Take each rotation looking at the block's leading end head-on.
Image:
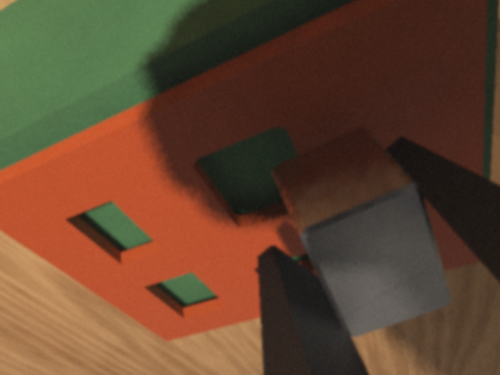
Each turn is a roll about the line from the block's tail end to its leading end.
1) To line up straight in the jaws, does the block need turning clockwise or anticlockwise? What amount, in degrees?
22 degrees clockwise
